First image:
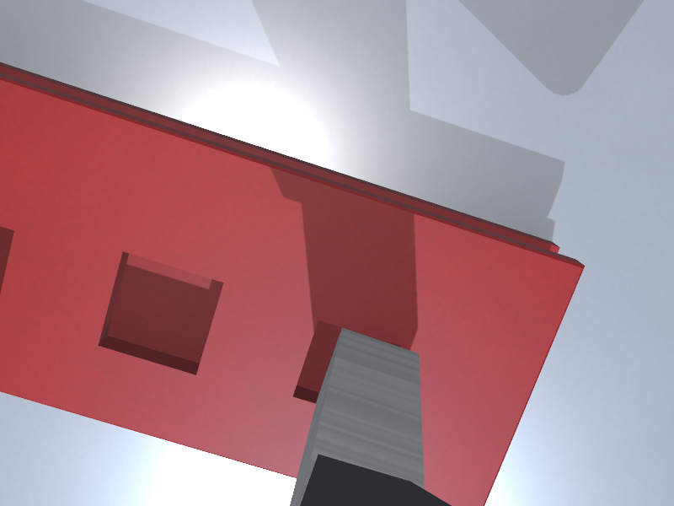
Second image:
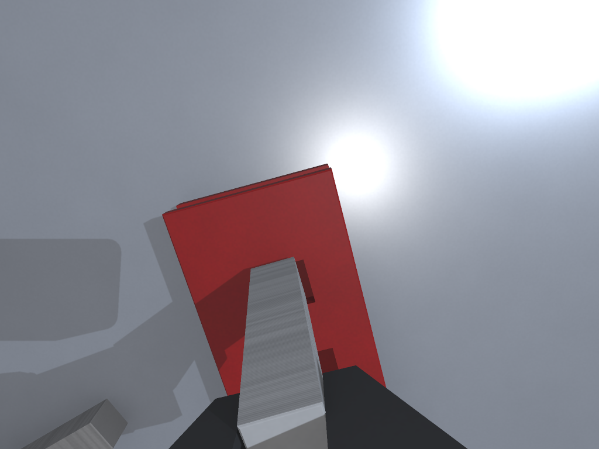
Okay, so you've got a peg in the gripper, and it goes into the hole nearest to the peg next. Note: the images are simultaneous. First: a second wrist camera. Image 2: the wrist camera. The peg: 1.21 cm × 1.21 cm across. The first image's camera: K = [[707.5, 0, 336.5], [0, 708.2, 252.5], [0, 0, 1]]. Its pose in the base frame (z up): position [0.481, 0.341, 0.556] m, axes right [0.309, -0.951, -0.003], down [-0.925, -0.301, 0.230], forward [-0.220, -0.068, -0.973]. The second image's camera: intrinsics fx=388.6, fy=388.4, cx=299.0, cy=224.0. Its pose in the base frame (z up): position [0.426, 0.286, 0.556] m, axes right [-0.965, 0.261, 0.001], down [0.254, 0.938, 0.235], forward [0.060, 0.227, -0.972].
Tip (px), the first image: x=367, y=374
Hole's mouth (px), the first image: x=346, y=371
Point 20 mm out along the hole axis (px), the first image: x=347, y=433
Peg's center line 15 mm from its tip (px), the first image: x=361, y=424
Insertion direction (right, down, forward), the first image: [0.00, -0.23, 0.97]
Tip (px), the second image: x=278, y=281
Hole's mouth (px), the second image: x=286, y=286
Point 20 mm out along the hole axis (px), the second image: x=284, y=320
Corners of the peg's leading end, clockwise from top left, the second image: x=250, y=268, x=293, y=256, x=305, y=294, x=263, y=306
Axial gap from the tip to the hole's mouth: 2.4 mm
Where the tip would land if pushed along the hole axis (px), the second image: x=278, y=278
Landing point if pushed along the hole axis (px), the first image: x=367, y=368

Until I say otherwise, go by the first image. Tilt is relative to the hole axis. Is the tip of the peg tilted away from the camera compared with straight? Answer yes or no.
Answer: no

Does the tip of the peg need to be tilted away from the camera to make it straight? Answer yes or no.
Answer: yes

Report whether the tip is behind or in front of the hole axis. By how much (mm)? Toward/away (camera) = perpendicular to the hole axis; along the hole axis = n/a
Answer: 0.3 mm in front

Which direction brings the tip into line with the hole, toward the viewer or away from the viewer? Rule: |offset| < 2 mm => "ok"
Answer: ok

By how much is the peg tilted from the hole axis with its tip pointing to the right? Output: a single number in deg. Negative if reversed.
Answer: 5.4

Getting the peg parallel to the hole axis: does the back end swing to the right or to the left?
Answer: Right
